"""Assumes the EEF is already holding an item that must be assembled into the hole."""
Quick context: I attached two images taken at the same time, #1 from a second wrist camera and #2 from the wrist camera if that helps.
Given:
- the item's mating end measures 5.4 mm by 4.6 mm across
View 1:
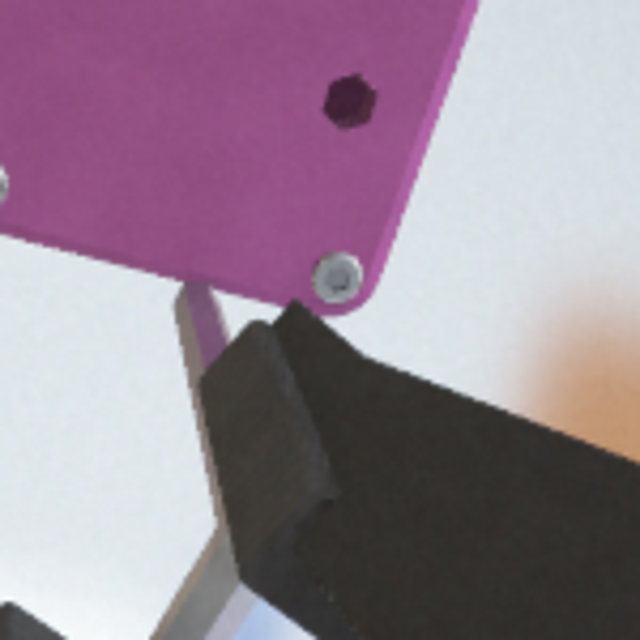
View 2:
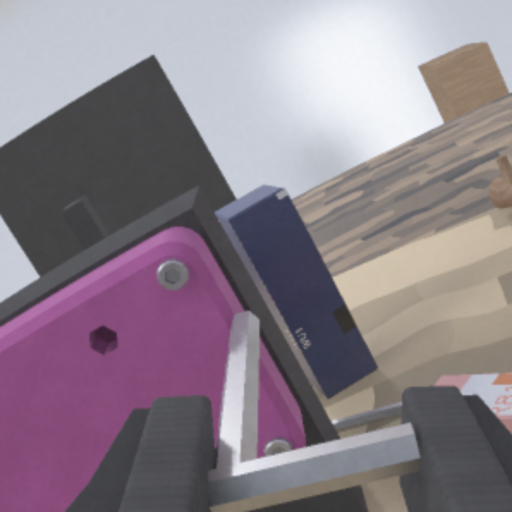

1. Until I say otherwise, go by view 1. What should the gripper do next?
Swing the item's rear end 2 degrees left, pivoting on its leading end. Roll it 13 degrees counterclockwise, as seen from its rear end. Move the item 15 mm right and 21 mm toward the top of the picture. Then guide it straight in.
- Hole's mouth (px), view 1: (349, 102)
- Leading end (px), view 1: (195, 301)
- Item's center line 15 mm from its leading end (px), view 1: (206, 341)
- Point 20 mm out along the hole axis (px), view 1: (382, 134)
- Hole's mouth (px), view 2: (103, 340)
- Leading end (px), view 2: (245, 323)
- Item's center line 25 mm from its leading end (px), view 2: (241, 375)
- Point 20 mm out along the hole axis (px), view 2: (84, 384)
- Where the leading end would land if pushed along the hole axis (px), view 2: (245, 323)
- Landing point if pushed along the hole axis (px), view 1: (195, 301)
